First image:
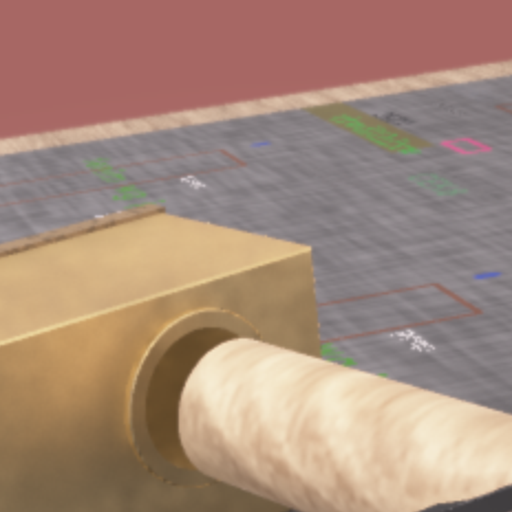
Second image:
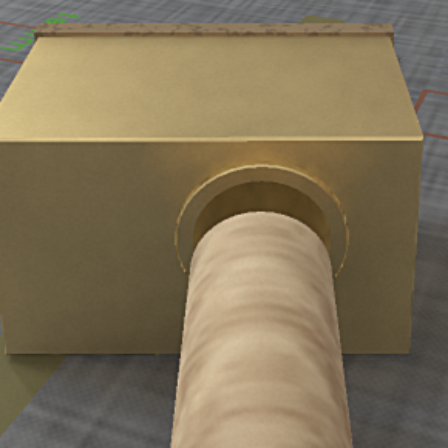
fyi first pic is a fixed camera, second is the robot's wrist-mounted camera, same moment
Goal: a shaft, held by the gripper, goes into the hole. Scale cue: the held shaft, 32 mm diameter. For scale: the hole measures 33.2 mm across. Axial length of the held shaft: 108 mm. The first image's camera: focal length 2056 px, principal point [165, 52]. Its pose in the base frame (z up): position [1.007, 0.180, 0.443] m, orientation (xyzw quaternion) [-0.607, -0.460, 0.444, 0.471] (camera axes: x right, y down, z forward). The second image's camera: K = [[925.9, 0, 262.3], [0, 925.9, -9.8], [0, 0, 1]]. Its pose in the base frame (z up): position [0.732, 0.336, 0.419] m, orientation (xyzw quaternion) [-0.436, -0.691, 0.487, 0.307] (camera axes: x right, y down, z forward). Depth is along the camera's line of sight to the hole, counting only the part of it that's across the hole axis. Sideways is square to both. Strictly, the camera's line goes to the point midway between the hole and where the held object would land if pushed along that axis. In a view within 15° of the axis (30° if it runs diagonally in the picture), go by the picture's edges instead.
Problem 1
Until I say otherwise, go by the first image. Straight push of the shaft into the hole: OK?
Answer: Yes. It's lined up and straight, so push it straight in.

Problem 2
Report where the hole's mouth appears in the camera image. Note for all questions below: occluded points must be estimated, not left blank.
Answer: [204, 398]

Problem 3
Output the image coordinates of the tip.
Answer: [235, 409]

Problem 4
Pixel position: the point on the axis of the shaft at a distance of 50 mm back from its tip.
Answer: [386, 460]

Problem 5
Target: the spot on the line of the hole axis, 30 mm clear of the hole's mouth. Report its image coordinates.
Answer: [287, 426]

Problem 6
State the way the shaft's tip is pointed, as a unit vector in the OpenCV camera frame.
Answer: [-0.59, -0.07, 0.81]

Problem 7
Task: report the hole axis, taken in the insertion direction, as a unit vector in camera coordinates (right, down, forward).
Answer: [-0.59, -0.07, 0.81]

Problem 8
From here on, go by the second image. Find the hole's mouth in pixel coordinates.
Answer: [261, 241]

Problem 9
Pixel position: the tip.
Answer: [260, 272]

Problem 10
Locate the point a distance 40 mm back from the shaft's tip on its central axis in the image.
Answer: [261, 406]

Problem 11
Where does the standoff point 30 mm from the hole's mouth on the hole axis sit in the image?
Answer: [261, 326]

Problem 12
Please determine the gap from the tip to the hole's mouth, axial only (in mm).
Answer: 12.0 mm

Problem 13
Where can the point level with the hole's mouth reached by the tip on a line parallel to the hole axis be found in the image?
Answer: [260, 241]

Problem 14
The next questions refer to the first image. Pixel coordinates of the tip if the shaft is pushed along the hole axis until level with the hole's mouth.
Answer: [203, 398]

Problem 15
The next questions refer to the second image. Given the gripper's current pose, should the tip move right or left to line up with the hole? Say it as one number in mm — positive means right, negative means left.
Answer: 0.3
